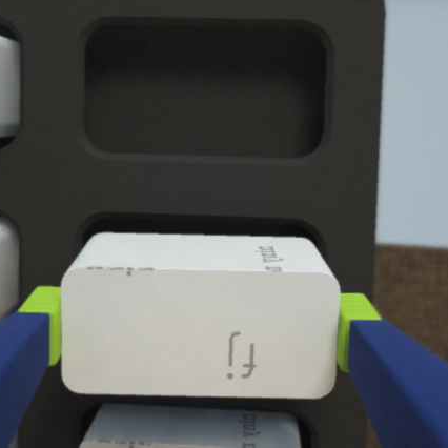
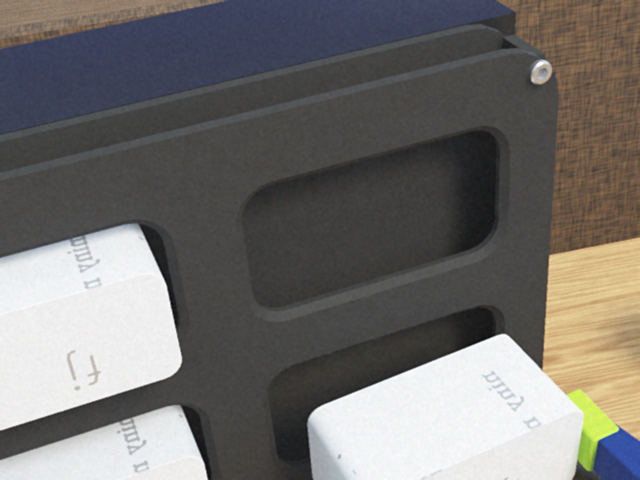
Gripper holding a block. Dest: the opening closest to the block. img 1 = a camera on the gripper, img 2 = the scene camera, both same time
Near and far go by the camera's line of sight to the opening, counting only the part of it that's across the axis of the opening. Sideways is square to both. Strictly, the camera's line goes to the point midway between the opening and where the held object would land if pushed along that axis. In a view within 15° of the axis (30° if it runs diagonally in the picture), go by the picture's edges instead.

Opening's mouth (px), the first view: [197, 285]
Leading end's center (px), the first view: [200, 288]
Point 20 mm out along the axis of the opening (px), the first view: [190, 307]
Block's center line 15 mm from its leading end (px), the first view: [200, 310]
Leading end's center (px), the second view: [412, 408]
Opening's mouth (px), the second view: [390, 390]
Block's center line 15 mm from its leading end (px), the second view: [446, 451]
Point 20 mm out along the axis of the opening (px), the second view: [427, 444]
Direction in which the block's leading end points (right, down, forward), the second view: [-0.43, -0.52, 0.73]
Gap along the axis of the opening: 0.0094 m
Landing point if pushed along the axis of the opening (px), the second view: [395, 383]
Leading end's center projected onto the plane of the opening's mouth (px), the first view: [203, 279]
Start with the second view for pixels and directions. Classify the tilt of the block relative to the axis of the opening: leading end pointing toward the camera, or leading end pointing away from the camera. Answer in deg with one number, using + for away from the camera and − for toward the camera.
-5
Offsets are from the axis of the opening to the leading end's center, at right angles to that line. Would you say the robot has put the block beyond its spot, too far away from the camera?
No
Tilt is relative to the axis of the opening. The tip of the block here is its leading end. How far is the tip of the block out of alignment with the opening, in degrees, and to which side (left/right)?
2 degrees, left
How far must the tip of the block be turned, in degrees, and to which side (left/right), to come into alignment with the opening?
2 degrees, right
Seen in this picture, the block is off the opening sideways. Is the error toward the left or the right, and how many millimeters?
Toward the right, 2.0 mm
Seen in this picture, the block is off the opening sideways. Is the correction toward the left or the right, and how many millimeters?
Toward the left, 2.0 mm
